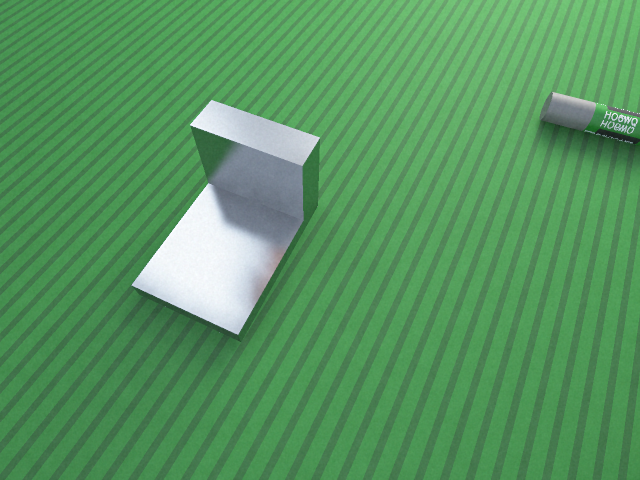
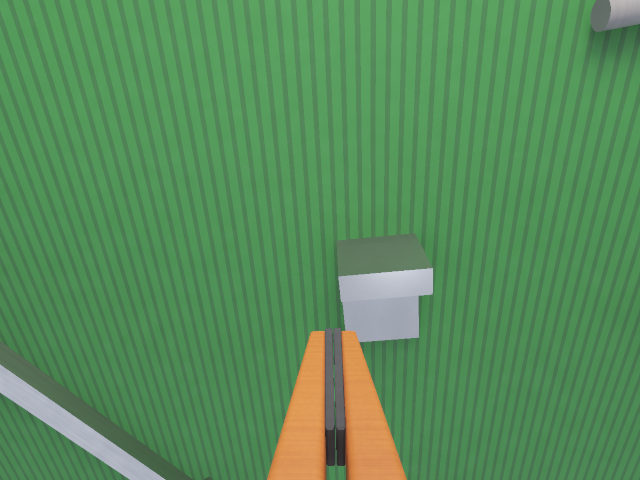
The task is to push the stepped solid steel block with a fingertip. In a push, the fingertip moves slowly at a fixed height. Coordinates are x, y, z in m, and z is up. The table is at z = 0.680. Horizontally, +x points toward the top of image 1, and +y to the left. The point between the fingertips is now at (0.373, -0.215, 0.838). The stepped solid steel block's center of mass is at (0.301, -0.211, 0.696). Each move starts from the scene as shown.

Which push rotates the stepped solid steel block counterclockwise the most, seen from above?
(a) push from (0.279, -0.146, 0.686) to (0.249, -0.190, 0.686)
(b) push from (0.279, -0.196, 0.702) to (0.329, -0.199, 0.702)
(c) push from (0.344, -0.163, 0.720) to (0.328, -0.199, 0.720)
(a)
